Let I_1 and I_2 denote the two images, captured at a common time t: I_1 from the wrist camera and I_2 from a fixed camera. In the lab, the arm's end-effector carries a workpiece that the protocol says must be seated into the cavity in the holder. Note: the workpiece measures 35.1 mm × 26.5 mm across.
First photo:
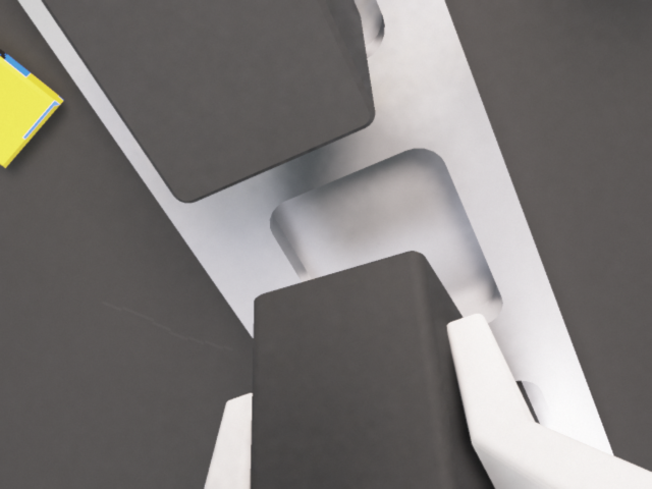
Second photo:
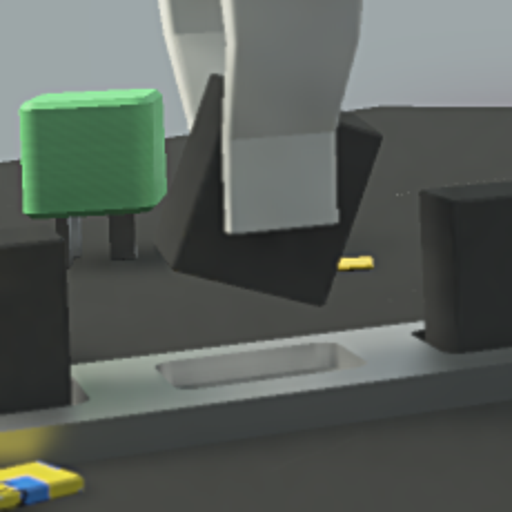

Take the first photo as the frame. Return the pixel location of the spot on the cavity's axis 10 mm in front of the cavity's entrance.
(395, 299)
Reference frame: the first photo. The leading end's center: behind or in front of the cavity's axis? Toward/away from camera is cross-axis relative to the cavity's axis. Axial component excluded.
In front
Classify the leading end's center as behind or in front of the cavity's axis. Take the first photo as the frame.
In front
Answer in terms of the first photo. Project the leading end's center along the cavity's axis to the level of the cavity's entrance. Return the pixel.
(369, 252)
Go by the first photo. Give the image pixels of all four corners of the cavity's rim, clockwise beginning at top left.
(259, 212), (434, 138), (509, 316), (355, 369)
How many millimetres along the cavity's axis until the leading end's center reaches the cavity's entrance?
21 mm
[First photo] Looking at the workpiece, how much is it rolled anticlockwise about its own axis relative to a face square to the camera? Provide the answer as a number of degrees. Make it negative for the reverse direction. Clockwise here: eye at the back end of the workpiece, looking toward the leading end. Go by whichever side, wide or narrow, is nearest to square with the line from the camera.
19
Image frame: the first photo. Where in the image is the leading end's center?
(376, 324)
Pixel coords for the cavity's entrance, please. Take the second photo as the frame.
(260, 364)
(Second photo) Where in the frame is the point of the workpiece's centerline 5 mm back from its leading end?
(244, 253)
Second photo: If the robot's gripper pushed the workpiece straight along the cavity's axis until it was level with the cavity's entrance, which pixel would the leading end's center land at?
(241, 369)
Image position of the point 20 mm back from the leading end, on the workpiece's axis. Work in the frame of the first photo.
(388, 447)
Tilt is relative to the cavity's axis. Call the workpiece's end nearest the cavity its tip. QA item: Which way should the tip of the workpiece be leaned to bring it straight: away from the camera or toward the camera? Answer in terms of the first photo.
The tip should be leaned 21° away from the camera.
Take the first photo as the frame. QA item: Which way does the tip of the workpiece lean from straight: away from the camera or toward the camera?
The tip leans 21° toward the camera.
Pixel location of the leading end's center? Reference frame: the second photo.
(237, 274)
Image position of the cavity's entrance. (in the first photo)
(390, 266)
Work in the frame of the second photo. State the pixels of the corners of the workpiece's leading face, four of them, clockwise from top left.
(153, 242), (296, 278), (322, 307), (172, 271)
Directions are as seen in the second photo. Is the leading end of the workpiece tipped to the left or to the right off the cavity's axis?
Left
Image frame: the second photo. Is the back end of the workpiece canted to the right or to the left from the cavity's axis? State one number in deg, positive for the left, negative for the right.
-21
